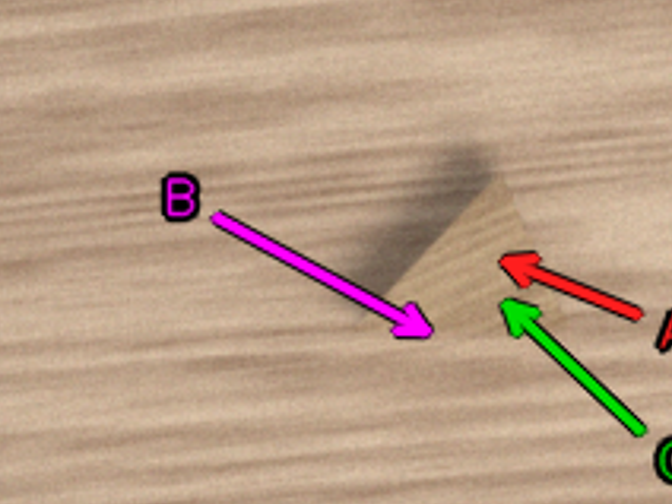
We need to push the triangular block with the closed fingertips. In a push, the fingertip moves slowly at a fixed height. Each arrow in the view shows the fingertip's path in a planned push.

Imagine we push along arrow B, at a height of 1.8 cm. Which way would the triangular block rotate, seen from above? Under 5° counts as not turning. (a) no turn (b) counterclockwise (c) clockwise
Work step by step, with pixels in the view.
The push goes from (217, 218) to (425, 331).
In the view, it goes mostly right.
The center of mass is at (476, 276).
The push's line passes below the center of mass.
Pushing right, below the center of mass, turns it counterclockwise.
Answer: b
